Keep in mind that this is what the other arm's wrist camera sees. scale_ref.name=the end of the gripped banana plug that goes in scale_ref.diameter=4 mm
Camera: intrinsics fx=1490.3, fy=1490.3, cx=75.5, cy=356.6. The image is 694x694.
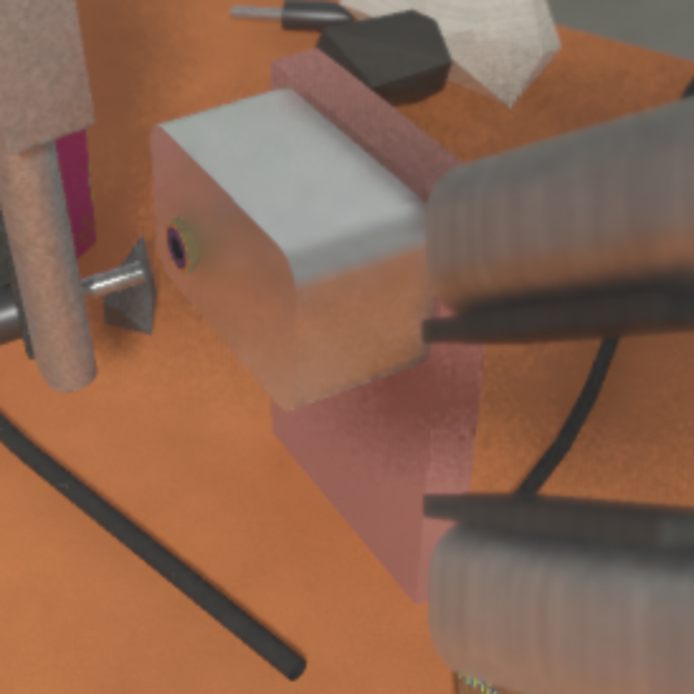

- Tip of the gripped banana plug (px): (144, 270)
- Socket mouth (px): (176, 248)
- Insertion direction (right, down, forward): [0.92, -0.31, 0.26]
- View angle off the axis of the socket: 70 degrees
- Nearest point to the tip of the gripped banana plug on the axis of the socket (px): (136, 260)
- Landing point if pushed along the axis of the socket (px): (184, 257)
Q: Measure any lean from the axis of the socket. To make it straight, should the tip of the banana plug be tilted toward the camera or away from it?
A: The tip should be tilted 16° away from the camera.
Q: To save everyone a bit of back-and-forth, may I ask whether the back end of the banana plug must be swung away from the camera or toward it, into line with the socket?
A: Toward
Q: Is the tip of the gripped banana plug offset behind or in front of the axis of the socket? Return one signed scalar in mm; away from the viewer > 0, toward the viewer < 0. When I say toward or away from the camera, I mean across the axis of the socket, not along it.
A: -3
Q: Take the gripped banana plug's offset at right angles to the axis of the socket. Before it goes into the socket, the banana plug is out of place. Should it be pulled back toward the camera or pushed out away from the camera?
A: Pushed out
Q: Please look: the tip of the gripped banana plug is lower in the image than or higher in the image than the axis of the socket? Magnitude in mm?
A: Lower, 2 mm
